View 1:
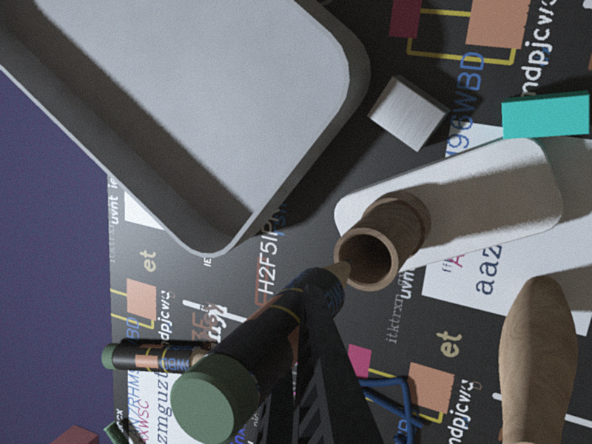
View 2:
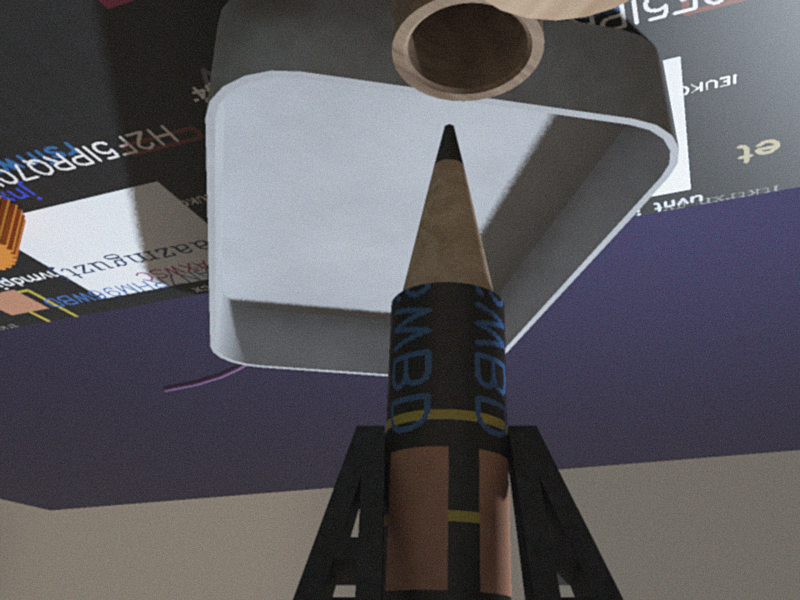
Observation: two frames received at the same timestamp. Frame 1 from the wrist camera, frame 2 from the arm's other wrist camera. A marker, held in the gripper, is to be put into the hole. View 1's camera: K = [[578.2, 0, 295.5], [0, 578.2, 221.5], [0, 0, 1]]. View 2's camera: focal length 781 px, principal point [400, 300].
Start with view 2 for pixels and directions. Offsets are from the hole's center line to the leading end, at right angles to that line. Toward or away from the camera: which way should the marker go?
Toward the camera

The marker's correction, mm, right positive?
3.8 mm

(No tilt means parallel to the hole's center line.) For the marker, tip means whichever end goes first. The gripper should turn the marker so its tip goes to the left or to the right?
So the tip goes to the left.

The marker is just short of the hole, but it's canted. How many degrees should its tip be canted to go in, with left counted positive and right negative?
+2°

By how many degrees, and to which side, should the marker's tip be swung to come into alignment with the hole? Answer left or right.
2 degrees, left
